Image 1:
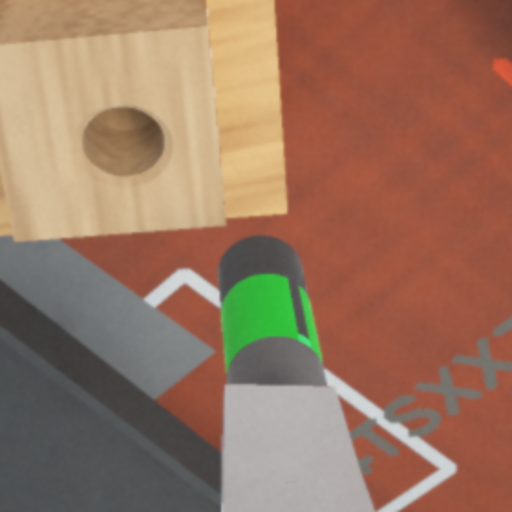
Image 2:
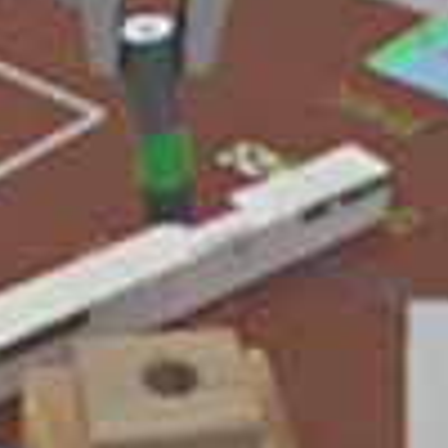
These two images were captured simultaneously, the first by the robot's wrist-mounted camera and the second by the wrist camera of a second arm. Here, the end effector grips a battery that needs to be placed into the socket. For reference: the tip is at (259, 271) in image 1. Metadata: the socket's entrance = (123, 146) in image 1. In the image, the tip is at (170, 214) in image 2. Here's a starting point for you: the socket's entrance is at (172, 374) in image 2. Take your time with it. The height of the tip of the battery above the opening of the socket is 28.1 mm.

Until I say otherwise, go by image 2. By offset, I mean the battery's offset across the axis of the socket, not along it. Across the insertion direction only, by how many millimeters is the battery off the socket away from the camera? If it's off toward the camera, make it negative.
+17.4 mm
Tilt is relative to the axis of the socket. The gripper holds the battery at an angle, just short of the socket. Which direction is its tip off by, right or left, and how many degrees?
Right, 8.9 degrees
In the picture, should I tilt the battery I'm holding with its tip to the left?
Yes
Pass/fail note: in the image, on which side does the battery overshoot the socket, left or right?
Left
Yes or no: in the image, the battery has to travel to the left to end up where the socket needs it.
No
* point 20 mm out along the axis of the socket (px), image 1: (119, 233)
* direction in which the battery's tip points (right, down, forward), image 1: [0.02, -0.34, 0.94]
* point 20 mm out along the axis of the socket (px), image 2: (177, 296)
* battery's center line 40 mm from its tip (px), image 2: (148, 46)
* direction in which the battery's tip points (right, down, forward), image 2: [0.07, 0.87, 0.49]
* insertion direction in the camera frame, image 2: [-0.08, 0.88, 0.48]
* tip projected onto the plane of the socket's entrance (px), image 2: (164, 322)
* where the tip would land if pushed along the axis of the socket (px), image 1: (245, 144)
